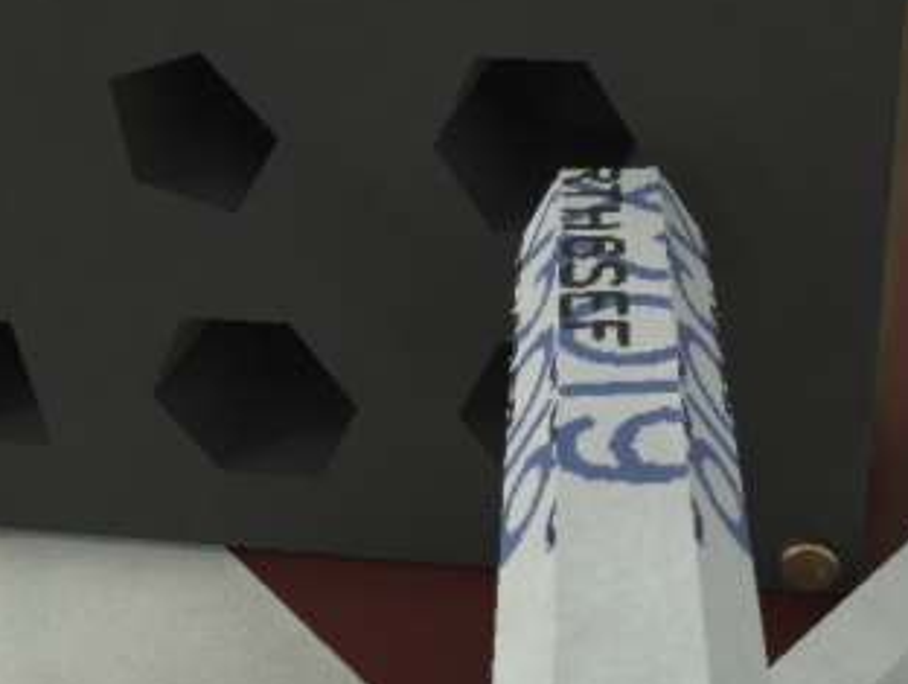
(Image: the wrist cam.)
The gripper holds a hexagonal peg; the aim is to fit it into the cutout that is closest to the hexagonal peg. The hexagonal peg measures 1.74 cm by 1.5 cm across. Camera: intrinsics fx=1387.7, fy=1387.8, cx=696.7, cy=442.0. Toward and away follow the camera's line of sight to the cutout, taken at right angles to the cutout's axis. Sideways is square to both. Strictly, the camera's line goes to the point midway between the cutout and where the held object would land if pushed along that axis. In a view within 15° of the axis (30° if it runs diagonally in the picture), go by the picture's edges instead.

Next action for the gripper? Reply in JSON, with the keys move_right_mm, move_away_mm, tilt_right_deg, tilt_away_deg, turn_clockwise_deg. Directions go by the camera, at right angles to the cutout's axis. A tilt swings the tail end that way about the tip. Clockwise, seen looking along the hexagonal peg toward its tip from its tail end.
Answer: {"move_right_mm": -9.6, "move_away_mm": -2.9, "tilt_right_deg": -12, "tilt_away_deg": 2, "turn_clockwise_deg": -1}

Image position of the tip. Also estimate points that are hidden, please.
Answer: (612, 240)

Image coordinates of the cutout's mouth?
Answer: (537, 150)

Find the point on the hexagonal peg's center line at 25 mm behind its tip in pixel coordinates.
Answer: (619, 404)

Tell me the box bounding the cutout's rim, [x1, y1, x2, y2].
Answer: [437, 57, 638, 237]

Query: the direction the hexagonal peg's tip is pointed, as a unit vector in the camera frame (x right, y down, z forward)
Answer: [-0.07, -0.63, 0.77]

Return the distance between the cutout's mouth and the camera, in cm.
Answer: 13.2 cm

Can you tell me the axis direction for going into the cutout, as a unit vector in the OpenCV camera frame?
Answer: [0.13, -0.58, 0.80]

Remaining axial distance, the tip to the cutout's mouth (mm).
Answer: 4 mm

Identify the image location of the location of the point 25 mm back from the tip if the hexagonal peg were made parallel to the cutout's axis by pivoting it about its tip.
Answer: (556, 388)

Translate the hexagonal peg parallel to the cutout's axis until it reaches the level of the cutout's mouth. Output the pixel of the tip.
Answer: (619, 219)
